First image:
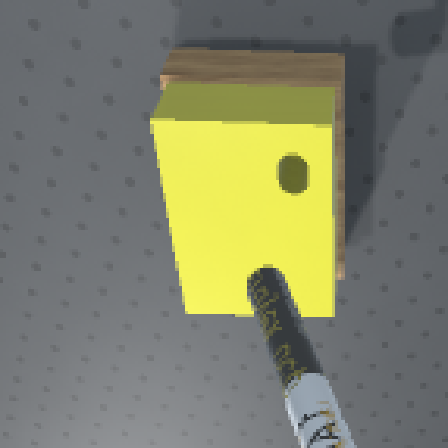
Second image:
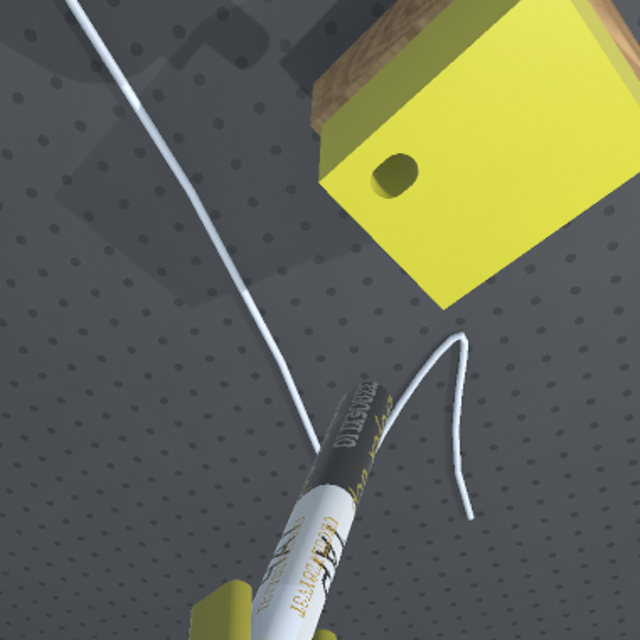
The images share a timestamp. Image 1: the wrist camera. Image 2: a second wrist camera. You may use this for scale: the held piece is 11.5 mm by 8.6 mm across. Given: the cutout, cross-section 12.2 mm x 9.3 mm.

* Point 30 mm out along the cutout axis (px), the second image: [396, 250]
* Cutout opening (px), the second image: [394, 176]
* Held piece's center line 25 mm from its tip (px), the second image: [339, 471]
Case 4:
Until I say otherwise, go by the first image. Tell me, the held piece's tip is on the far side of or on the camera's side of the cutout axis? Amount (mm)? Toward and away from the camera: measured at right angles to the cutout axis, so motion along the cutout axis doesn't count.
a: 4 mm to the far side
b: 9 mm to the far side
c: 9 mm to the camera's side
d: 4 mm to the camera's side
c
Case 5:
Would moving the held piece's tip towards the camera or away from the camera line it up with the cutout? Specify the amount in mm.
9 mm away
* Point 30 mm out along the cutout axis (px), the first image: [284, 226]
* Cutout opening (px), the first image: [293, 174]
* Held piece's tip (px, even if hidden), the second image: [365, 404]
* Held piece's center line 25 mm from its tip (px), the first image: [292, 357]
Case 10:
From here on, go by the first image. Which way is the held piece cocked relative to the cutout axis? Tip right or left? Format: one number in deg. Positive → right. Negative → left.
-17.5
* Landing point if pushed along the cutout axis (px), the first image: [291, 143]
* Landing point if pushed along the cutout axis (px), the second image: [365, 201]
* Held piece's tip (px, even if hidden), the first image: [266, 288]
